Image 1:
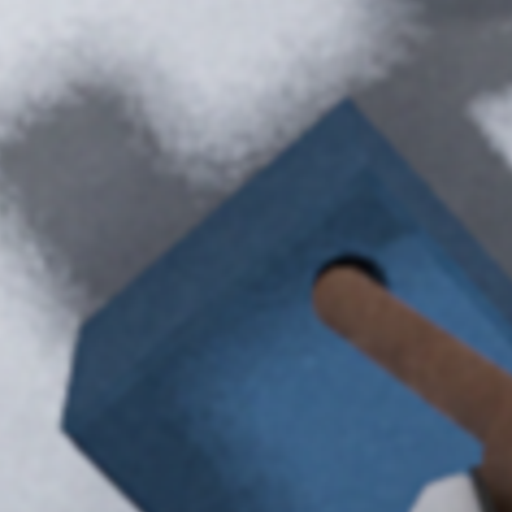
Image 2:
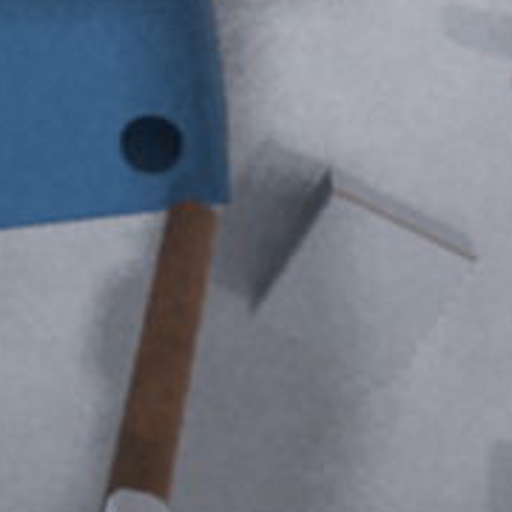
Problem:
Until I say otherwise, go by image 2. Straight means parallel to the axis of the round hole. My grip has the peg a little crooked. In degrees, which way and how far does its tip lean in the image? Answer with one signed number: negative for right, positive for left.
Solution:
-6.2°

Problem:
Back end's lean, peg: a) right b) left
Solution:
b

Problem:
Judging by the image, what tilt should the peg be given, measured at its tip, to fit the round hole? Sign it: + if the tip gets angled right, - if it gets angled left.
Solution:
-6.2°

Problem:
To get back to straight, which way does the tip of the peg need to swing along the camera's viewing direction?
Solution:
Away from the camera

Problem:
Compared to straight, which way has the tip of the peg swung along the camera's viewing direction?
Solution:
Toward the camera

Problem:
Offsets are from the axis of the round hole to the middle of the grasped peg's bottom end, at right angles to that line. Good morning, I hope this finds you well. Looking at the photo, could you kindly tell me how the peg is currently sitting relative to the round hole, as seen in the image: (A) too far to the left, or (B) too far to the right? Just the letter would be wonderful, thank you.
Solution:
B

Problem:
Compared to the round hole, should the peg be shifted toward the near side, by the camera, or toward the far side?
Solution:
Toward the near side, 0.9 mm.

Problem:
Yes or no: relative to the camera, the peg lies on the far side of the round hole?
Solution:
Yes

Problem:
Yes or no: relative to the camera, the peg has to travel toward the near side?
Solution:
Yes
